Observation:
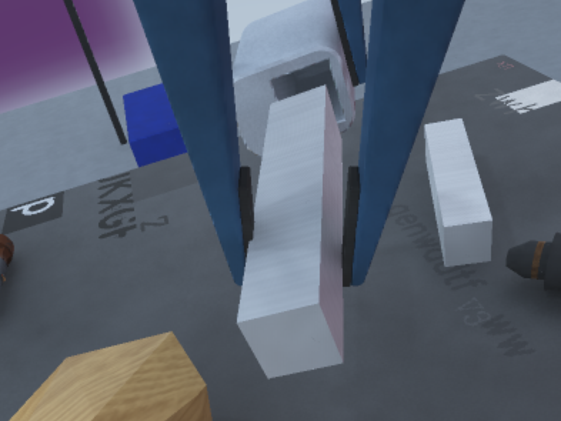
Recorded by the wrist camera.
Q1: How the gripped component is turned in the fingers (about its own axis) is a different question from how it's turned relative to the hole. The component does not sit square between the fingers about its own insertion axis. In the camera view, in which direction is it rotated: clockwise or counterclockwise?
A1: Counterclockwise
